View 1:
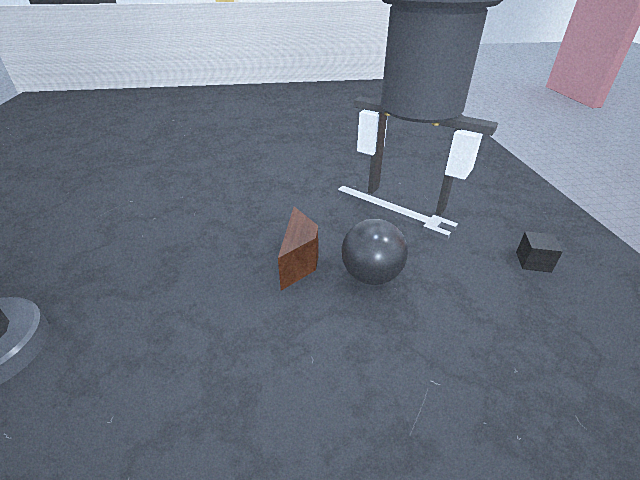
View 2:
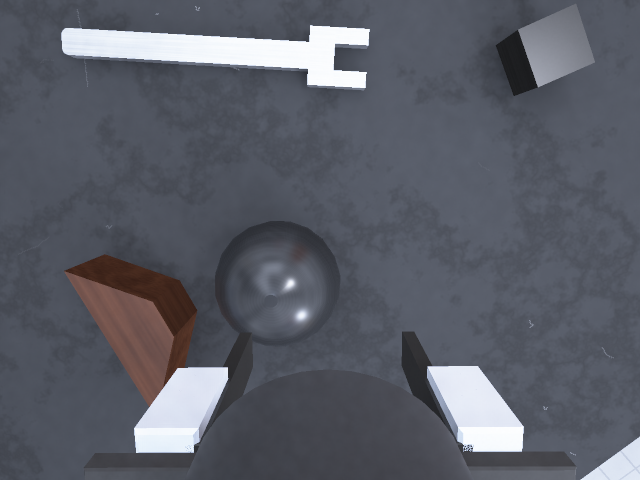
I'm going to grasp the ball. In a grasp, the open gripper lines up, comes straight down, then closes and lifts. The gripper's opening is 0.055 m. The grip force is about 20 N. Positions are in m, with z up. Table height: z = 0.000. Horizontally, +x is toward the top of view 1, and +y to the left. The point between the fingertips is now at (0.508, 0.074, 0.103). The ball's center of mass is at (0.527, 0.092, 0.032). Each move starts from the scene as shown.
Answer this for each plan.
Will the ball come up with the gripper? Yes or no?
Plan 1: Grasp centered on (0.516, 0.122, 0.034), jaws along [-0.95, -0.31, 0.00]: No
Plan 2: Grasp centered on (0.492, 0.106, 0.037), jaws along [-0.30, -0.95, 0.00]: No
